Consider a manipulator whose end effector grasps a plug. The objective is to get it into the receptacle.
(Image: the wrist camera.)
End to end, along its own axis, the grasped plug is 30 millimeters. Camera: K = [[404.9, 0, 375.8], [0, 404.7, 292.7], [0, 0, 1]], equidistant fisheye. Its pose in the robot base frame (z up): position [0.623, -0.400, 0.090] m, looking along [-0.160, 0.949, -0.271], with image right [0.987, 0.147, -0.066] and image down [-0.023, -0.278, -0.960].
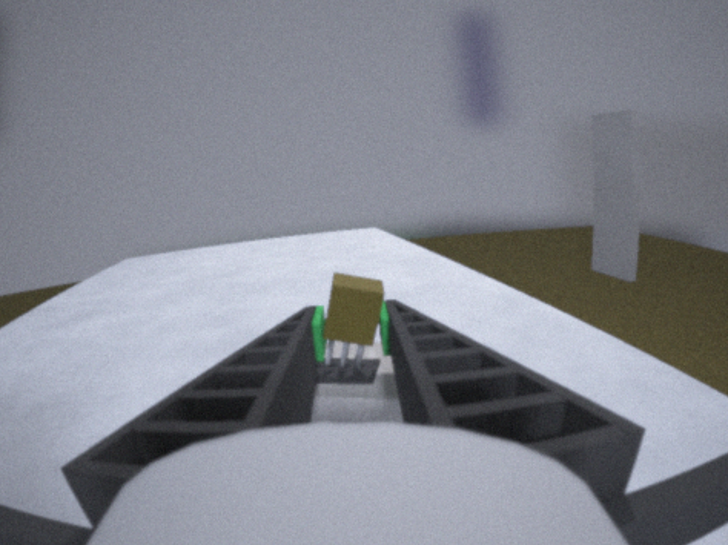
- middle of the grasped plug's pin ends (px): (343, 361)
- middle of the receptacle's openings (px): (344, 368)
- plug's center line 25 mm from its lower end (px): (355, 295)
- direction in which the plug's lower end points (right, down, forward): [-0.20, 0.90, 0.38]
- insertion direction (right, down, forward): [0.07, 0.96, 0.27]
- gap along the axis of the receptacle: 3.4 mm
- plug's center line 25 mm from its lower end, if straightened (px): (336, 291)
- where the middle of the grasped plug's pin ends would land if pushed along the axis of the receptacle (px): (344, 369)
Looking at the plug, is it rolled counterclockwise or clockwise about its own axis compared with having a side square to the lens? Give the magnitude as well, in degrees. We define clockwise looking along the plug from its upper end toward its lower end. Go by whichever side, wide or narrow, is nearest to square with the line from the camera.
counterclockwise, 5°
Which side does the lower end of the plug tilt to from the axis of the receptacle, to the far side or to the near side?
far side
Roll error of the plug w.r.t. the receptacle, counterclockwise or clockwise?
counterclockwise
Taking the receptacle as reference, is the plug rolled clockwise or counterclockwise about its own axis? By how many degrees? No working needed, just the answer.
counterclockwise, 12°
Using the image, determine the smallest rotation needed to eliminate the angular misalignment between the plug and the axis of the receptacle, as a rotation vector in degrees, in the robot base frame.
[-5, -16, 0]
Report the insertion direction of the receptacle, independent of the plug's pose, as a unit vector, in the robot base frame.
[0.00, 0.00, -1.00]
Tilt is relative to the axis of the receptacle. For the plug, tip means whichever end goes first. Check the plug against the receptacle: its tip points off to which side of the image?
Left
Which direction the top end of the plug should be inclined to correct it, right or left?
It should be inclined to the left.
